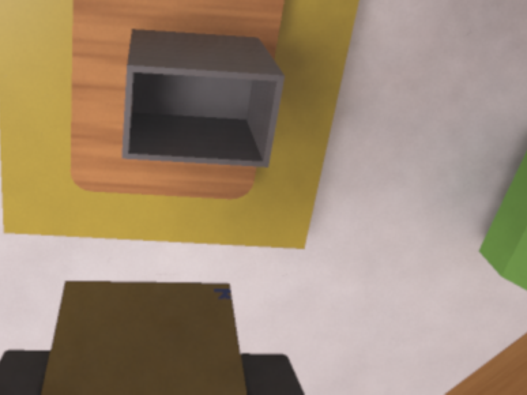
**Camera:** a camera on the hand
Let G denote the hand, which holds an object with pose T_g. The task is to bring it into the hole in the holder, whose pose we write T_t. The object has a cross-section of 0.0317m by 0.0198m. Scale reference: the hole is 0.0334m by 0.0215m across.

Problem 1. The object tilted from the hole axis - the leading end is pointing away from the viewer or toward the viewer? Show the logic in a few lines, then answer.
If it were straight, the object would be seen about 47° from end-on
It's seen about 53° from end-on
Its rear end leans 53 - 47 = 6° away from the viewer, so its leading end points toward the viewer
So: Toward

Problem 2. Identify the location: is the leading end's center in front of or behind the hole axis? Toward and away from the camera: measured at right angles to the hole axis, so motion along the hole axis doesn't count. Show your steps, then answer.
Leading end at (147, 313), hole at (200, 118)
Gap along the axis ≈ 29.7 mm
Pushed straight in, it lands at (148, 219)
Its miss has a component of 97.0 px away from the viewer
Scale that way ≈ 3.48 px/mm
Offset = 97.0 / 3.48 = 27.9 mm
So: Behind

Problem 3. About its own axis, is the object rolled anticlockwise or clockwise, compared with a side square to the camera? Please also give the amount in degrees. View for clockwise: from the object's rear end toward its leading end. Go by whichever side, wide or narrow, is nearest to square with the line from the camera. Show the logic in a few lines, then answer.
Across its leading end, its midline runs from (72, 312) to (222, 314)
Square to the camera, that would run from (72, 311) to (222, 314)
So it's rolled about 1° anticlockwise
So: 1 degree anticlockwise

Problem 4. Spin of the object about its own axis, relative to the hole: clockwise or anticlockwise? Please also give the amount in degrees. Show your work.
Across its leading end, its midline runs from (72, 312) to (222, 314)
Matched to the hole, that would run from (72, 308) to (221, 317)
So it's rolled about 3° anticlockwise
So: 3 degrees anticlockwise
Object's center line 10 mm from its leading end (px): (146, 361)
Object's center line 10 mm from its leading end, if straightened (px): (146, 357)
